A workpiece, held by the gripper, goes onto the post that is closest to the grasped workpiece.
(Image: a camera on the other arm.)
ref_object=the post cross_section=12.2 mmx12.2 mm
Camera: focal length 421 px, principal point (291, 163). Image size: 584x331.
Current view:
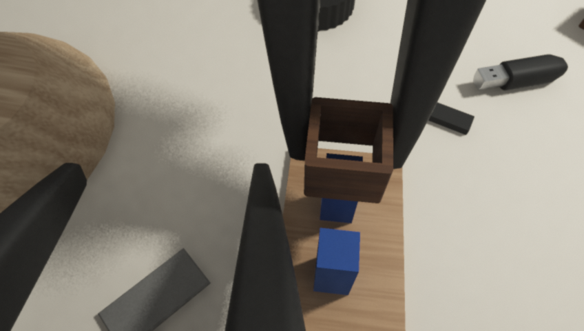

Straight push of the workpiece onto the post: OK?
Yes. It's lined up and straight, so push it straight on.

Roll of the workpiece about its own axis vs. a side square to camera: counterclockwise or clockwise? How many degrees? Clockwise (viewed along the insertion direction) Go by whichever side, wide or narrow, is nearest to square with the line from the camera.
counterclockwise, 6.3°

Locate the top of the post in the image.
(343, 170)

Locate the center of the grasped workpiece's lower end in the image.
(343, 166)

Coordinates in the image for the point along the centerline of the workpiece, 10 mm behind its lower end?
(347, 150)

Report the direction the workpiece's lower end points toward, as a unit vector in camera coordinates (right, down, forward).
[0.01, 0.50, 0.86]

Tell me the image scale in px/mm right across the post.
3.1

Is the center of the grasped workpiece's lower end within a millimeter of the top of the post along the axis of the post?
yes

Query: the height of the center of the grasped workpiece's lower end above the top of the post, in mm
0.2 mm

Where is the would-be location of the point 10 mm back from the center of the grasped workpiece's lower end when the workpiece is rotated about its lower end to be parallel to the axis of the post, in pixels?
(347, 150)

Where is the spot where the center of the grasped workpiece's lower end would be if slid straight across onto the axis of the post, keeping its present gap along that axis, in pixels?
(343, 170)

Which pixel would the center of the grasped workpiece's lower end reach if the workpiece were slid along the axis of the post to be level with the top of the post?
(343, 167)
